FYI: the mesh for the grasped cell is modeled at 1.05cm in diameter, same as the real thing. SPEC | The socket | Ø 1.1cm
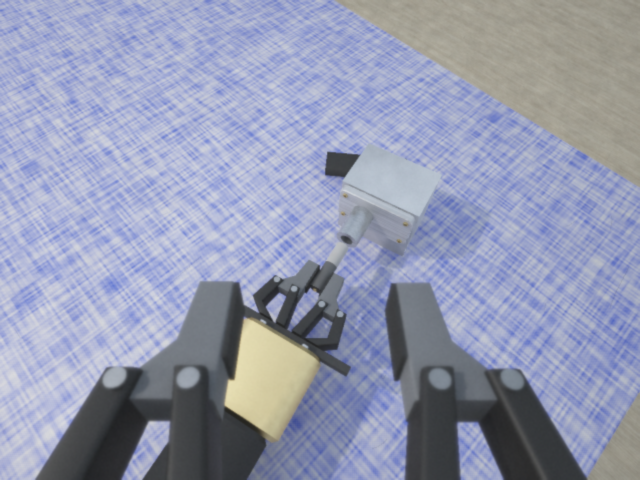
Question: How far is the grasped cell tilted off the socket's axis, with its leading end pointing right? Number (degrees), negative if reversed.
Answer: 0
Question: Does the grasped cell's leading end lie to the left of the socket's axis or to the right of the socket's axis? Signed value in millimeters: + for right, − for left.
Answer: +0.2
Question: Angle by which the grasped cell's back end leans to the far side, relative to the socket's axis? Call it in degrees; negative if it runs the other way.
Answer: 0
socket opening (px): (346, 240)
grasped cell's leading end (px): (343, 245)
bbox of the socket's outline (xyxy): [340, 235, 352, 244]
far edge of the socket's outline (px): (344, 242)
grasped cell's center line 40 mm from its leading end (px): (318, 285)
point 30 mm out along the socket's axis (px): (328, 268)
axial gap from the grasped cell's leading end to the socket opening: 6.2 mm
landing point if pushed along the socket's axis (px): (346, 240)
